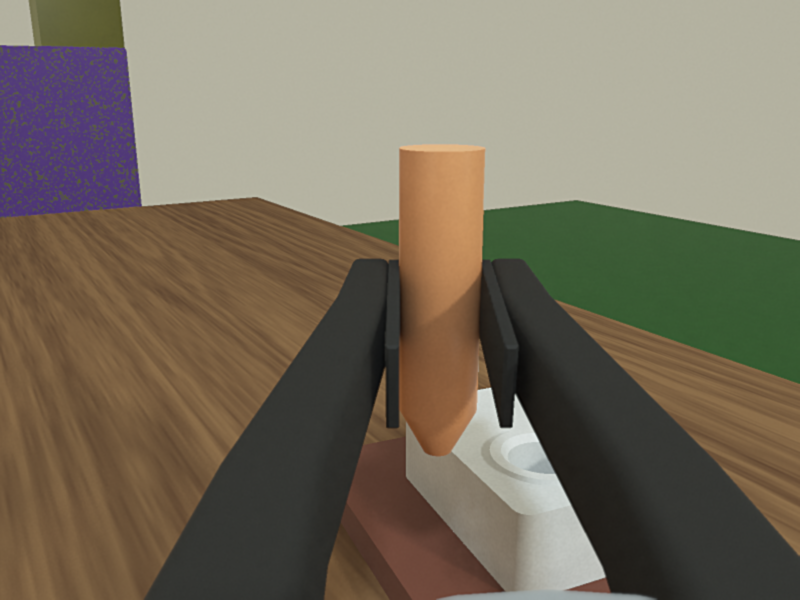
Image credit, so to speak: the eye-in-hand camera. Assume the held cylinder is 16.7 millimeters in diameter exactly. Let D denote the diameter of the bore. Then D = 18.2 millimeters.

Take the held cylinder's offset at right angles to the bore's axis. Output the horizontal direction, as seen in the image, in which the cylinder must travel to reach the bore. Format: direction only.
right

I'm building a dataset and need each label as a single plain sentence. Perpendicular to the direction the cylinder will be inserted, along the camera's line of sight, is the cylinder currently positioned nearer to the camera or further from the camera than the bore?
It is positioned nearer to the camera.

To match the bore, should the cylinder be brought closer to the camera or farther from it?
Farther
